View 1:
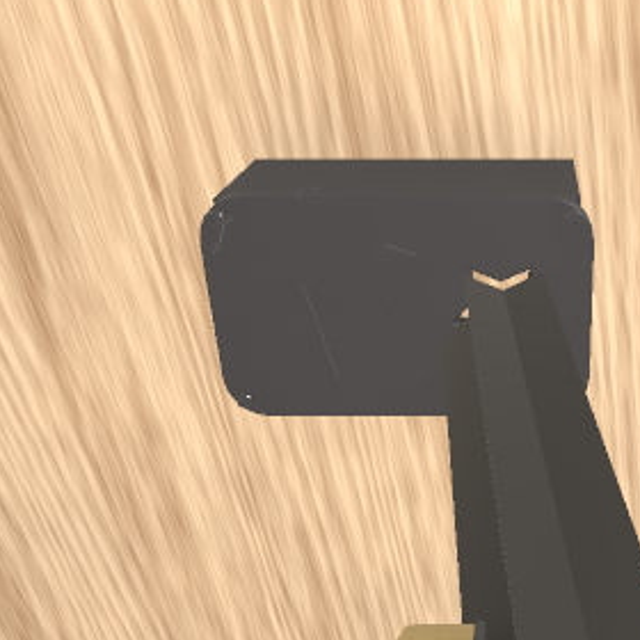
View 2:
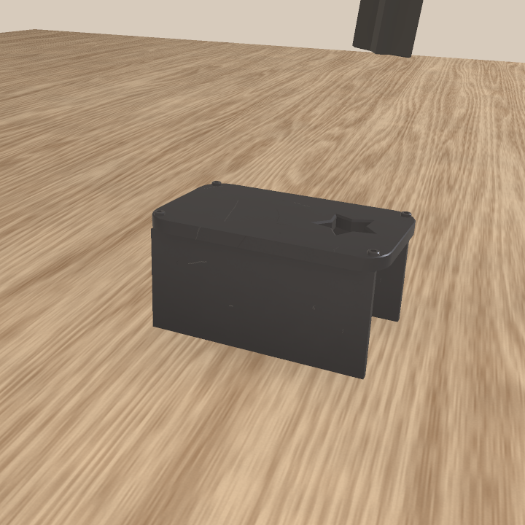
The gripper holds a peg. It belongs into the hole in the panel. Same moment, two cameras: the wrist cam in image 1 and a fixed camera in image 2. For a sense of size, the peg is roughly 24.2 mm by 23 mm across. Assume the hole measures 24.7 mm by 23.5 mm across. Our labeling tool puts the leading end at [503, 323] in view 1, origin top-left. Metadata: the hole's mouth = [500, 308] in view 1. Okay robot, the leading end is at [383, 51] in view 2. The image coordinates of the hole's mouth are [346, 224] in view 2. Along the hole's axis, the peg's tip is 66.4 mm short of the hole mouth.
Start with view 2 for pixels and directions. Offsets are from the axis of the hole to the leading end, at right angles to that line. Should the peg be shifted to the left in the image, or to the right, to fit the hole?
It should be shifted to the left.
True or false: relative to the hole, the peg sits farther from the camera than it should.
True
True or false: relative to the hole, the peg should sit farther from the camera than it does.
False
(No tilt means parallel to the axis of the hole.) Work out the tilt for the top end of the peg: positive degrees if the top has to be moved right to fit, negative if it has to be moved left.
-6°
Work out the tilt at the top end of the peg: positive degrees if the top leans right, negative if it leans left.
+6°
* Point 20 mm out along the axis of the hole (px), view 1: [498, 338]
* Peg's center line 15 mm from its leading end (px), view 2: [391, 12]
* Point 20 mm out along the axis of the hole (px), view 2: [350, 177]
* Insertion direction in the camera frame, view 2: [-0.04, 0.93, 0.38]
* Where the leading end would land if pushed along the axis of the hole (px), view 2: [367, 210]
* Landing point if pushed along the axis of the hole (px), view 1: [508, 223]
